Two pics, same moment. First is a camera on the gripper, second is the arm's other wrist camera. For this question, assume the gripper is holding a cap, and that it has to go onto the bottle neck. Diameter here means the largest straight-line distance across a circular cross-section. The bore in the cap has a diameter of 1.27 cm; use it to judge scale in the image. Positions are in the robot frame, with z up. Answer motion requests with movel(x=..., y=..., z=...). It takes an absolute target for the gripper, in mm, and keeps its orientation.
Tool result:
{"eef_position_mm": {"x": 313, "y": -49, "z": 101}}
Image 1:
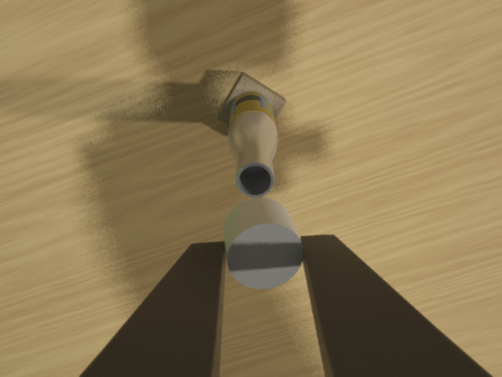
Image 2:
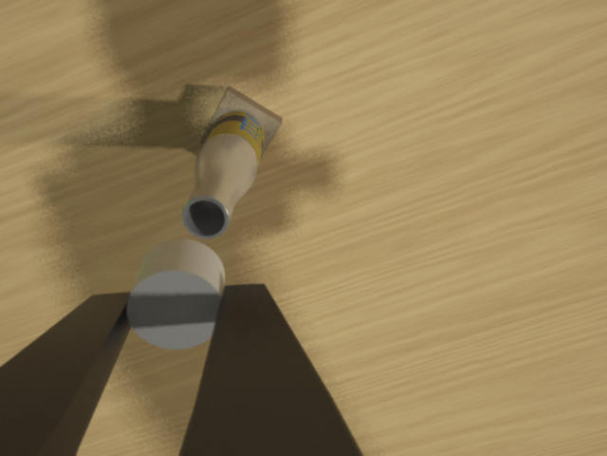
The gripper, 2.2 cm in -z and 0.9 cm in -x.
movel(x=304, y=-49, z=79)
